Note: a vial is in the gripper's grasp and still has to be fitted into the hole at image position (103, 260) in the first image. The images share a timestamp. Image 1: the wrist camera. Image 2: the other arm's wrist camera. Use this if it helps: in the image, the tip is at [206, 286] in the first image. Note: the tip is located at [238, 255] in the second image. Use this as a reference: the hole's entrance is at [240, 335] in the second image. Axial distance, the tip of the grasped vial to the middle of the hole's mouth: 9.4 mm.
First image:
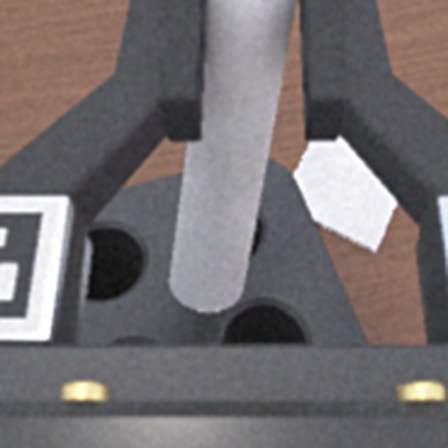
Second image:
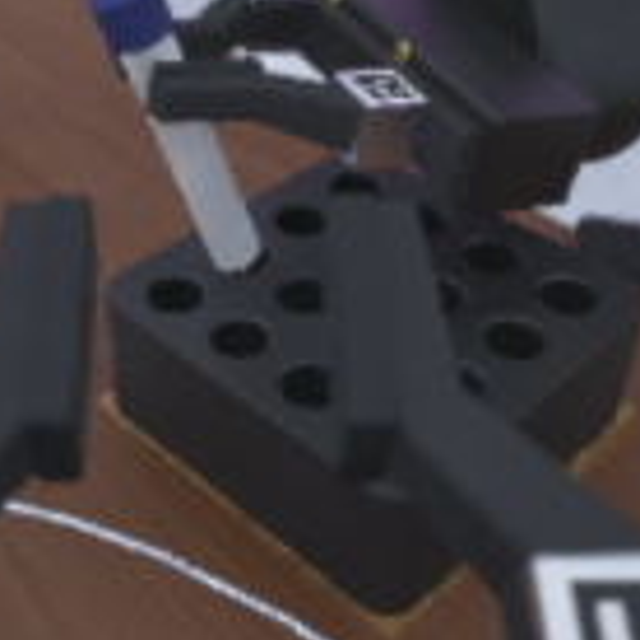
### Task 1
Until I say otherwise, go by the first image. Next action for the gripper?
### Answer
Tilt the vial's back end 8° to the left and 17° nearer to the camera, pivoting on its tip. Shift the vial 19.5 mm to the left and 12.9 mm further from the camera. Then push it straight in.
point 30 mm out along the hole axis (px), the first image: [90, 177]
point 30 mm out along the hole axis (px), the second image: [239, 245]
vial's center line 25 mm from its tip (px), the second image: [208, 187]
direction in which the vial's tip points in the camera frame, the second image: [0.34, 0.71, 0.62]
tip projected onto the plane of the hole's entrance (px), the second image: [238, 282]
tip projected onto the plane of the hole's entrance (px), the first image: [205, 308]
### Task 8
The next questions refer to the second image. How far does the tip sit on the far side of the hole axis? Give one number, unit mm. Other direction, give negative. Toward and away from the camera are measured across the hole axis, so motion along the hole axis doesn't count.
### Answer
23.4
